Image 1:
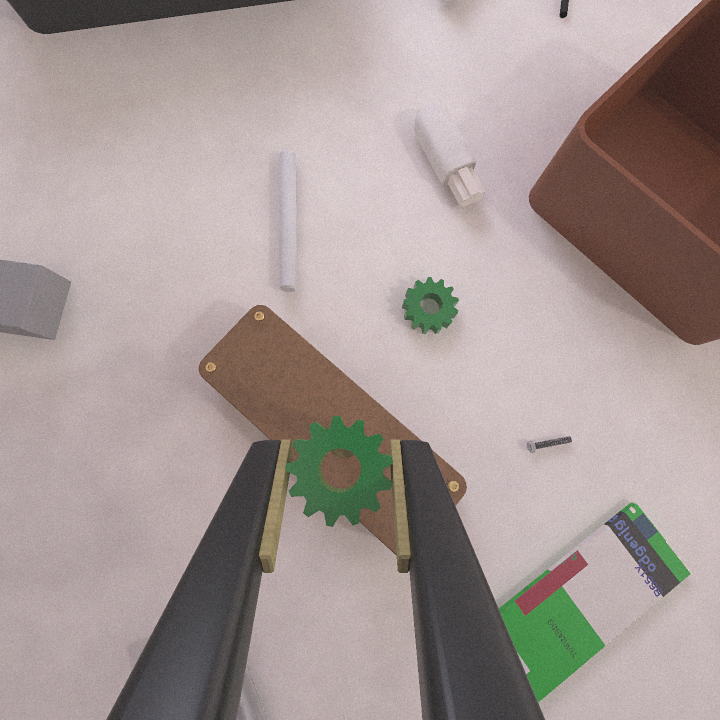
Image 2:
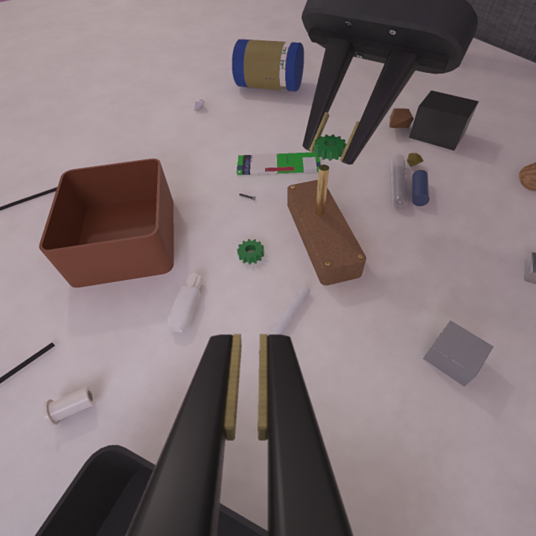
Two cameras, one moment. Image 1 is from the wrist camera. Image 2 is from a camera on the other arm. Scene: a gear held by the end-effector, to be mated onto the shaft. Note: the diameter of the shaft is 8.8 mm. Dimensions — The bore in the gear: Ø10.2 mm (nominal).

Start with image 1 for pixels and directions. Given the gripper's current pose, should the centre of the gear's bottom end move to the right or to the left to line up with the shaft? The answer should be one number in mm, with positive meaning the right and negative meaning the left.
+0.3
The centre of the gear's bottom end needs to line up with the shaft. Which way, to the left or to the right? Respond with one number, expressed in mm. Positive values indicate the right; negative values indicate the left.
+0.3
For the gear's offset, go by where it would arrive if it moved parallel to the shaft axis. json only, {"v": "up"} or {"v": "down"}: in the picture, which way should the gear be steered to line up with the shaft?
{"v": "up"}
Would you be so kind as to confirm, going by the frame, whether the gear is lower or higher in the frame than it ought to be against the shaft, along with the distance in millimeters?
Lower, 6.3 mm
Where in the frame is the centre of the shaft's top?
(343, 442)
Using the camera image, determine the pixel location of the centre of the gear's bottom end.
(341, 467)
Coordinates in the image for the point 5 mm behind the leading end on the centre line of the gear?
(340, 469)
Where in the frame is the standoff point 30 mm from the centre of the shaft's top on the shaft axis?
(339, 443)
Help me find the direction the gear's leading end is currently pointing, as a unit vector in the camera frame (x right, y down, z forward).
[0.00, 0.17, 0.98]
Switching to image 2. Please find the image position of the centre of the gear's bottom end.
(329, 151)
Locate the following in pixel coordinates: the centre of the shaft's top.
(324, 167)
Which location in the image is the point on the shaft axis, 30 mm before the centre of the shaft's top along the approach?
(327, 135)
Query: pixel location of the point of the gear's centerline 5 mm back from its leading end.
(330, 146)
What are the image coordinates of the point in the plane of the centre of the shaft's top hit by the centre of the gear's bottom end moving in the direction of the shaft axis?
(328, 163)
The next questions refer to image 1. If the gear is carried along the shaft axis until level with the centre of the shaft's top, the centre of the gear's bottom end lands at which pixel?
(342, 465)
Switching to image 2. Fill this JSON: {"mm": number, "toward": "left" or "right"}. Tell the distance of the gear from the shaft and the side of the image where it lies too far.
{"mm": 2.9, "toward": "right"}
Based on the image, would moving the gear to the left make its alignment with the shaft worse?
No
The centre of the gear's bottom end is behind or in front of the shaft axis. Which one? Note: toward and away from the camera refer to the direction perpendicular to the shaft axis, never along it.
Behind
